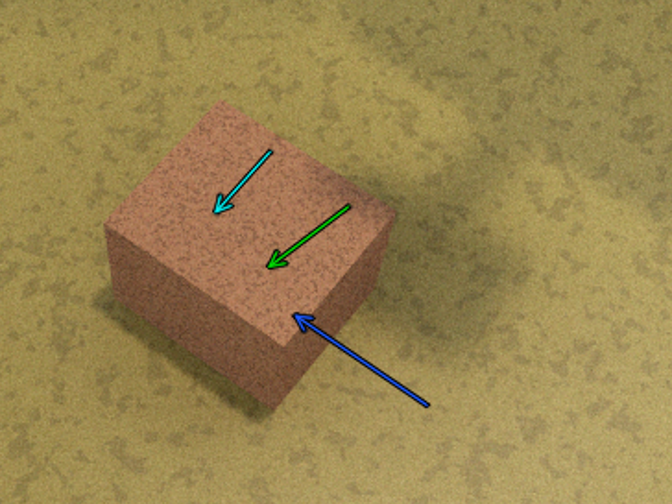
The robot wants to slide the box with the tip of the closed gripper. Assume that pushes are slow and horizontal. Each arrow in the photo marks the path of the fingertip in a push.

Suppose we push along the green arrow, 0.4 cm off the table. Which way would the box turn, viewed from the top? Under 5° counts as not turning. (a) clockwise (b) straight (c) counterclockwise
b
